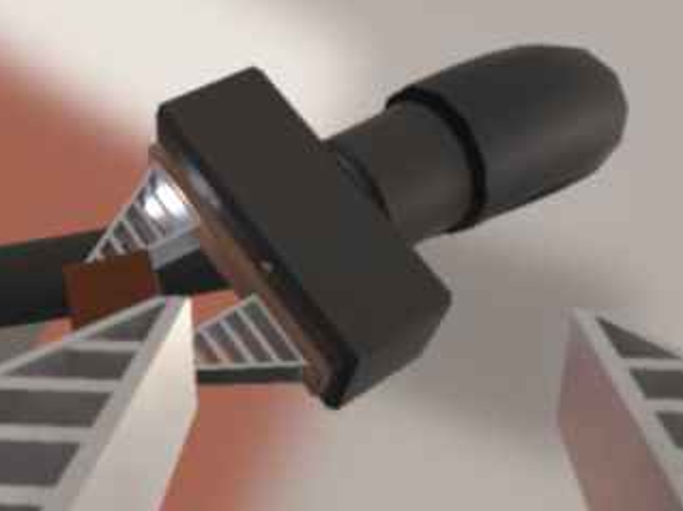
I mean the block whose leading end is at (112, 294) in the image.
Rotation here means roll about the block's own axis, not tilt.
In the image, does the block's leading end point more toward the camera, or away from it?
toward
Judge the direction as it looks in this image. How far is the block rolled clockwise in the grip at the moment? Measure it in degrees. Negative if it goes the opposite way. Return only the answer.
19
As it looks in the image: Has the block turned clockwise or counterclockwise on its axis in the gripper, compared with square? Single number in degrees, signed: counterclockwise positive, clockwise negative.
-19
